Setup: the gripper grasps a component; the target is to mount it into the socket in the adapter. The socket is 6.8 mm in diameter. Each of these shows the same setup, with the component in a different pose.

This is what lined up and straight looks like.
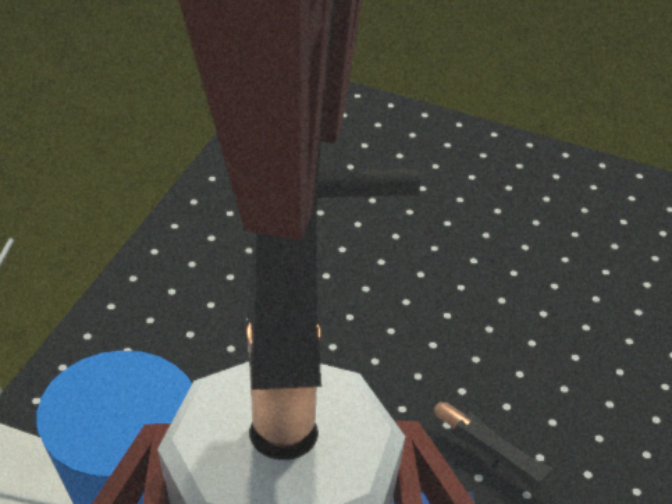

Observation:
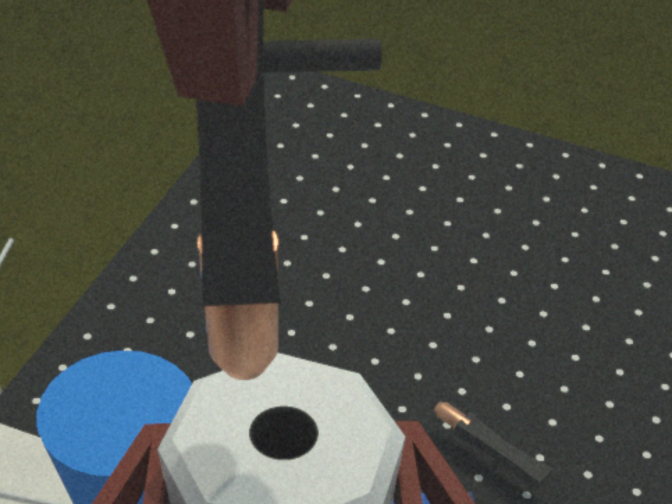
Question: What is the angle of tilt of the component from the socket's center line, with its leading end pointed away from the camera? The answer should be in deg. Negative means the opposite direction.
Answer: 0.0
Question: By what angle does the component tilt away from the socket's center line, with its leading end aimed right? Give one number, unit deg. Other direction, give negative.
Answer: 0.0
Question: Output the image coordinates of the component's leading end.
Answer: (244, 363)

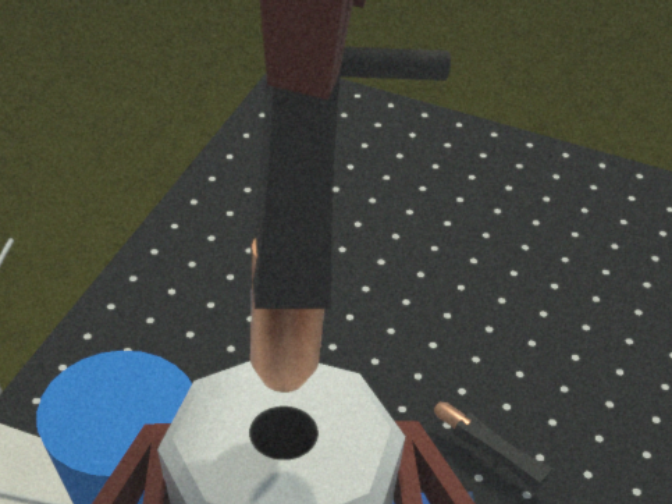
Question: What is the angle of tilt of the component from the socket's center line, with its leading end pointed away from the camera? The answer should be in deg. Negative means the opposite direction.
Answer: -5.4
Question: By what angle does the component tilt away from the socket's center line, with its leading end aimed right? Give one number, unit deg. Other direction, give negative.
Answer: -2.7
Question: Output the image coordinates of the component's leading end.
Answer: (283, 377)
